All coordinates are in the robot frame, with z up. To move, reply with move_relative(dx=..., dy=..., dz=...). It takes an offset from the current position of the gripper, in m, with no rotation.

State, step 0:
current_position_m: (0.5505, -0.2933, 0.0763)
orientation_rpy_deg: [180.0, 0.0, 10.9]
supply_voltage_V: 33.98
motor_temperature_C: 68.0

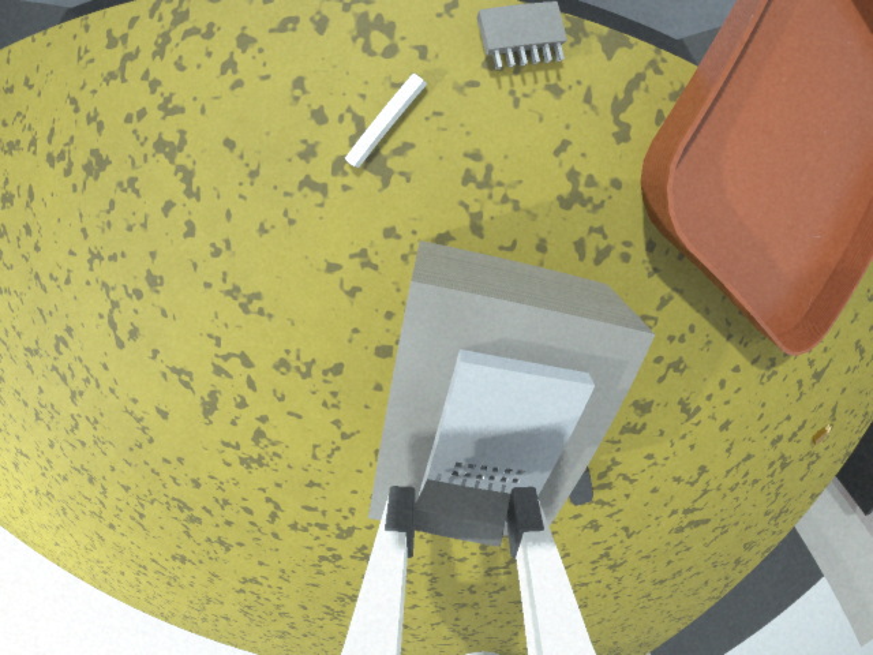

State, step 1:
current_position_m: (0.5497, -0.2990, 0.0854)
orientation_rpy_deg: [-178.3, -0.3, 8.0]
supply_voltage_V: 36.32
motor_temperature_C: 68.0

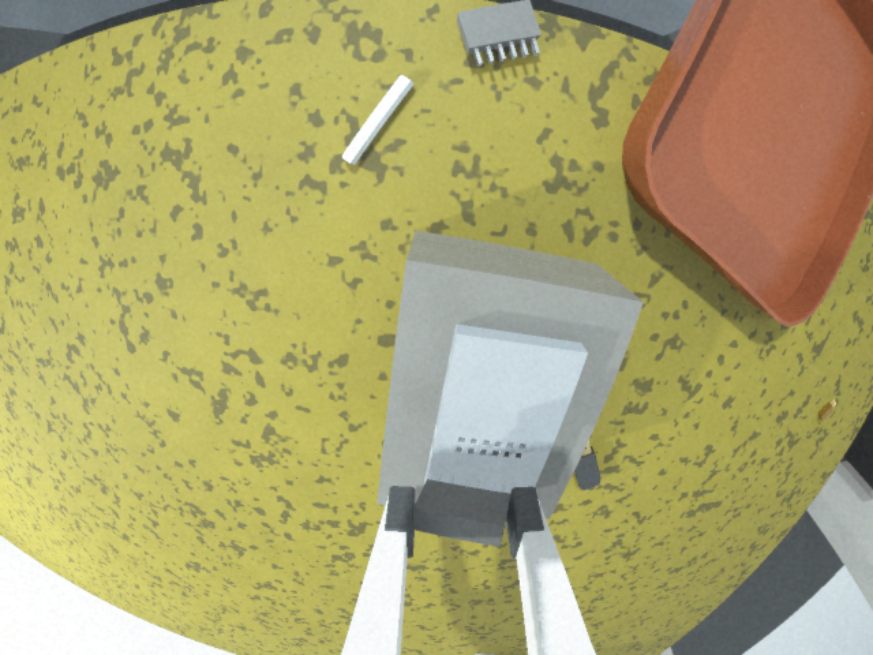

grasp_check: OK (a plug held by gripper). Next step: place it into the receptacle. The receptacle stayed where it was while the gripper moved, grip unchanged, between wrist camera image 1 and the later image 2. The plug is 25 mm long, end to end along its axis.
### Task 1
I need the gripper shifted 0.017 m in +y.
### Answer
move_relative(dx=0.0000, dy=0.0170, dz=0.0000)
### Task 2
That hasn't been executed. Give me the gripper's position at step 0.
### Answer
(0.5505, -0.2933, 0.0763)
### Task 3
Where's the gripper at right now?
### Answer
(0.5497, -0.2990, 0.0854)
